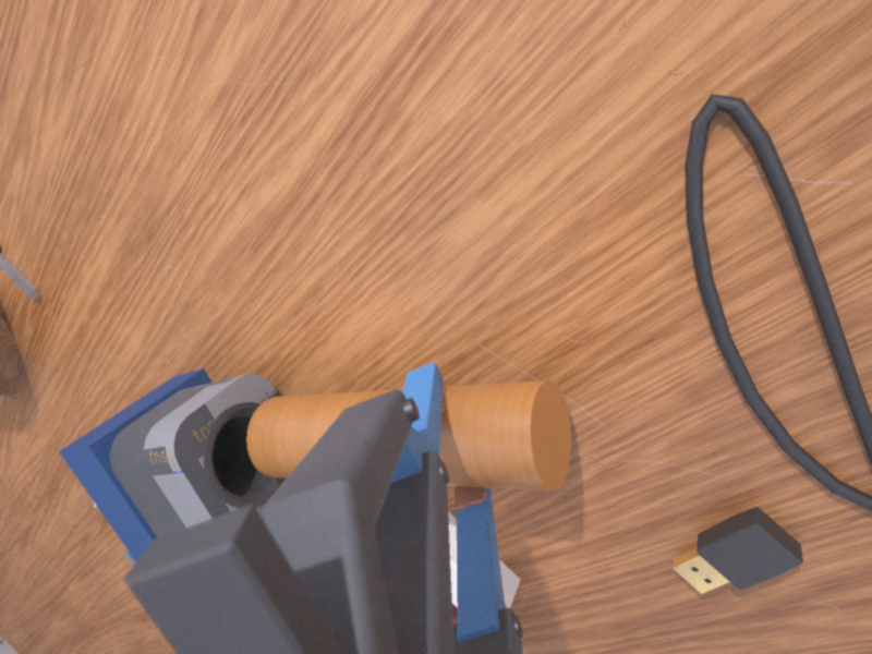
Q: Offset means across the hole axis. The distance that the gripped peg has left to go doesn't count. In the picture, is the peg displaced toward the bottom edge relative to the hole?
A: No
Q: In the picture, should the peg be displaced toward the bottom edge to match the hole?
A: Yes
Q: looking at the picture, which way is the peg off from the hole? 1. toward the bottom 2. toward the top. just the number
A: 2
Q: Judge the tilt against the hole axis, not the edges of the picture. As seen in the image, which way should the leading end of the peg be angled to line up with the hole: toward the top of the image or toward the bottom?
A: bottom
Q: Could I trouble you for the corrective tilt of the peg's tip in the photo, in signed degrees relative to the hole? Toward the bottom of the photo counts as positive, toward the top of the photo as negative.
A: +5°
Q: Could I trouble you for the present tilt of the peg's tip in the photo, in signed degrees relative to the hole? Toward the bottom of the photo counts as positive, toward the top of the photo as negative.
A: -5°
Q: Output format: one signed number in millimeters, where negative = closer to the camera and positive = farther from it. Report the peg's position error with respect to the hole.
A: 7.9
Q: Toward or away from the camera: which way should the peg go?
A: Toward the camera
